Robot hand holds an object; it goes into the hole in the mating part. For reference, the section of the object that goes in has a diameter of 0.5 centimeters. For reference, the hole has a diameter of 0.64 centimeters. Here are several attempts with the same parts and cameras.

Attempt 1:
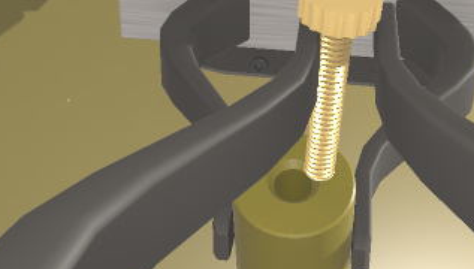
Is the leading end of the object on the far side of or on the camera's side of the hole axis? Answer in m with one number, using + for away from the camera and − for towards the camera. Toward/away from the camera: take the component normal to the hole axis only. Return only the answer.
-0.0002

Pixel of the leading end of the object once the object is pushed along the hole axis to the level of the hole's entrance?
[318, 182]

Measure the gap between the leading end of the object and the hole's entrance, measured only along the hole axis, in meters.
0.0029

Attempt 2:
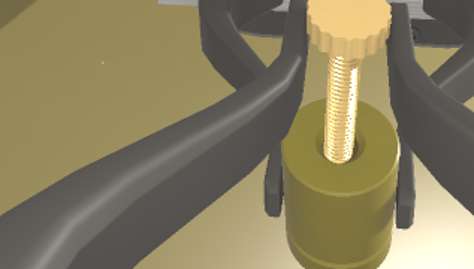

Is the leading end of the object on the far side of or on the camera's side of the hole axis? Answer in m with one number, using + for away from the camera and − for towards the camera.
-0.0028

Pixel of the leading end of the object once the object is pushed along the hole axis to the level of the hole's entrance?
[338, 156]

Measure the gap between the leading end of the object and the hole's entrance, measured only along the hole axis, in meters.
0.0012

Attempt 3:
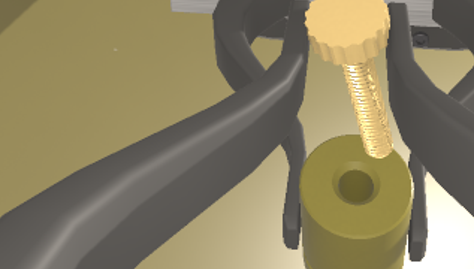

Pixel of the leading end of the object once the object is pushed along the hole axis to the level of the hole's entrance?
[376, 182]

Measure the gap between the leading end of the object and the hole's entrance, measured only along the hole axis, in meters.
0.0117

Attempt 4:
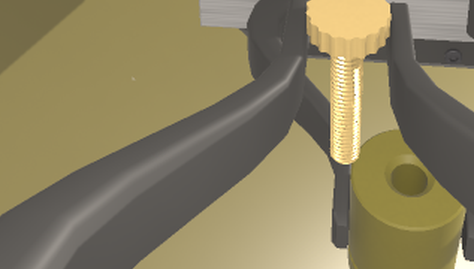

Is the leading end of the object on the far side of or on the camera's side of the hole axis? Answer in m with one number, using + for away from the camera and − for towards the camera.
-0.0022

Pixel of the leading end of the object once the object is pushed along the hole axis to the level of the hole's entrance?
[344, 178]

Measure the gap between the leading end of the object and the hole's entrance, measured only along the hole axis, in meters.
0.0073
